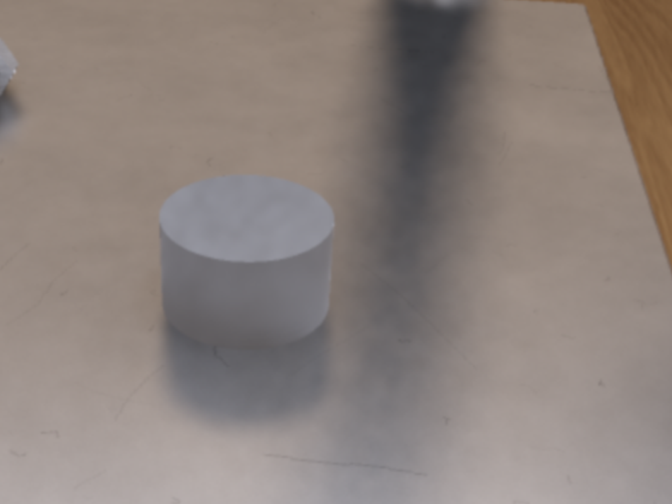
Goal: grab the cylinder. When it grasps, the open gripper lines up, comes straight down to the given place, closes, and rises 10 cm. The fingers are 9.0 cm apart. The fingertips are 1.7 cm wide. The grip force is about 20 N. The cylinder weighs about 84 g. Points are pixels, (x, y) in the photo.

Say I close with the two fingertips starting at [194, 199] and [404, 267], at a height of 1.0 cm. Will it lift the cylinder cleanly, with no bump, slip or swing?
No.
